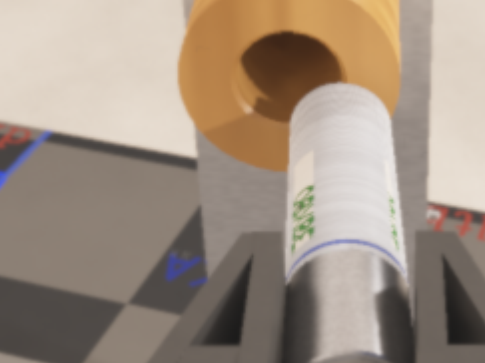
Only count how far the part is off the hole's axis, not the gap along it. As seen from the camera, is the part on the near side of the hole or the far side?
far
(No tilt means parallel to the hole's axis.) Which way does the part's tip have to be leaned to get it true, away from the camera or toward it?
Toward
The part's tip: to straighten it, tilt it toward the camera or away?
Toward, by 5°.
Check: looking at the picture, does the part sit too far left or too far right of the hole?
Too far right
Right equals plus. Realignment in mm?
-5.7 mm
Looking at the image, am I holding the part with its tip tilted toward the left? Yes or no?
Yes
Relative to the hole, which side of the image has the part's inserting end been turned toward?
Left
